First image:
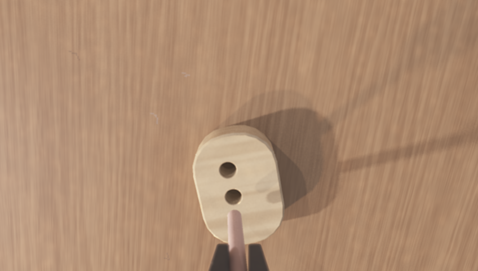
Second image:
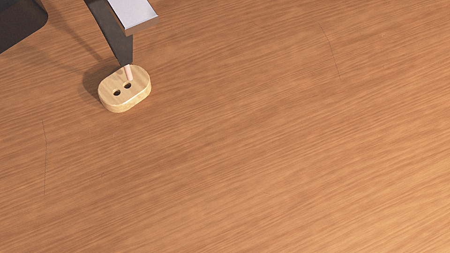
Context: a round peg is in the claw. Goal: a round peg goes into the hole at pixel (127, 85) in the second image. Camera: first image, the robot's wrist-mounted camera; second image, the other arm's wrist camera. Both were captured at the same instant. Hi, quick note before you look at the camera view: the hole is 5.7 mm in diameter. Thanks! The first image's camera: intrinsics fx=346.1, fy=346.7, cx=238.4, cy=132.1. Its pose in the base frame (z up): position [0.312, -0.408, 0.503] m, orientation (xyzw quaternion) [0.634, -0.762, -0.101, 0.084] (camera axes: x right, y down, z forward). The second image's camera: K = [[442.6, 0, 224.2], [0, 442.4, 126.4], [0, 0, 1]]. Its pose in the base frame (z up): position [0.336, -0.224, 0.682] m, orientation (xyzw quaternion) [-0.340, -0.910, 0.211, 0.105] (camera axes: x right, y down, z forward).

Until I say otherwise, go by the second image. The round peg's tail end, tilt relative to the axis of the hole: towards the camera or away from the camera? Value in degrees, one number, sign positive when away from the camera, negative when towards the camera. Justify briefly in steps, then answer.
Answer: If it were straight, the round peg would be seen about 34° from end-on
It's seen about 37° from end-on
Its tail end leans 37 - 34 = 3° away from the camera, so its tip points towards the camera
=> +3

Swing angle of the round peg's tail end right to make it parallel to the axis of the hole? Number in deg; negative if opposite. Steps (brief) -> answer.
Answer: Tip at [130, 78]
10 mm back along its center line: [127, 70]
If it were straight, that would be at [128, 70]
The difference has a component of 0.2 px left
At about 1.41 px/mm, that's 0.2 / 1.41 = 0.1 mm
Its tail end leans asin(0.1 / 10) = 1° that way, so its tip points right
=> +1

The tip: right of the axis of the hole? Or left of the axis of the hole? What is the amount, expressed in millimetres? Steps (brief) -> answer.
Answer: Tip at [130, 78], hole at [127, 85]
Gap along the axis ≈ 6.0 mm
Pushed straight in, it lands at [131, 82]
Its miss has a component of 4.5 px right
Scale that way ≈ 1.36 px/mm
Offset = 4.5 / 1.36 = 3.3 mm
=> Right, 3.3 mm

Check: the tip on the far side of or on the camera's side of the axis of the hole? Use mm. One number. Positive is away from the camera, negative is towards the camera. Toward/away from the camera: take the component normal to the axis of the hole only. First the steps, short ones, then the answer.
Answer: The second image: tip at [130, 78], hole at [127, 85]
The first image: tip at [234, 215], hole at [233, 197]
Let g be the gap along the axis, d the offset away from the second image's camera, and s the offset to the right in the second image
s ≈ 3.3 mm
In the second image it looks 4.2 mm out along the axis: 0.55 g + 0.83 d - 0.01 s = 4.2
In the first image it looks 0.5 mm across the axis (right is positive): 0.98 d - 0.19 s = 0.5
Solving: g = 6.0 mm, d = 1.2 mm
=> +1.2
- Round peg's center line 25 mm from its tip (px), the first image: [237, 264]
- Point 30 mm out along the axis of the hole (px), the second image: [120, 61]
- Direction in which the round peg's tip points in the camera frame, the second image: [-0.02, 0.49, 0.87]
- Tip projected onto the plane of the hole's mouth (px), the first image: [234, 206]

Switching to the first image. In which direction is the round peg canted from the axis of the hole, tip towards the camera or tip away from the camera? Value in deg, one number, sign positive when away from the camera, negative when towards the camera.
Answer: 0

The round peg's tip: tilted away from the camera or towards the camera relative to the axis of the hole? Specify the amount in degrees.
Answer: 0 deg

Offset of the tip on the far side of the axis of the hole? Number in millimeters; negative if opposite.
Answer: +3.5

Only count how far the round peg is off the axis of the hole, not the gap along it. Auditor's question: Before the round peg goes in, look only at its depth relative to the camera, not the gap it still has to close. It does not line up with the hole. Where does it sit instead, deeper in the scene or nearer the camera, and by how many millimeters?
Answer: Deeper in the scene, 3.5 mm
